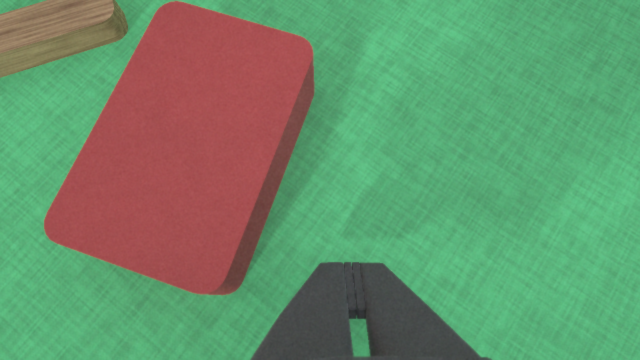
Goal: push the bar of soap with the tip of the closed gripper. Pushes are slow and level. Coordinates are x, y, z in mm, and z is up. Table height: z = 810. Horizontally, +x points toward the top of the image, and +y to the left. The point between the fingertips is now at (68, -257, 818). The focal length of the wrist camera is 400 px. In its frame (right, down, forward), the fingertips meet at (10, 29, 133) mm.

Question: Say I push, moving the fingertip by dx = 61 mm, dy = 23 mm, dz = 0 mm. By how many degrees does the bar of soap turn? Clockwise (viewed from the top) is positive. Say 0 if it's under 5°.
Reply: -10

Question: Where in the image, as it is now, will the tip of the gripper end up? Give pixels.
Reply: (285, 101)

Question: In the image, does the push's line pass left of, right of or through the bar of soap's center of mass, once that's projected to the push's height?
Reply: Right of it

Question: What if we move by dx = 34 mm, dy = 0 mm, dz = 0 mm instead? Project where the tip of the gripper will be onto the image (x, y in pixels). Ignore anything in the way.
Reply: (349, 168)

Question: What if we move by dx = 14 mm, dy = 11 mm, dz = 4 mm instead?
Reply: (318, 223)
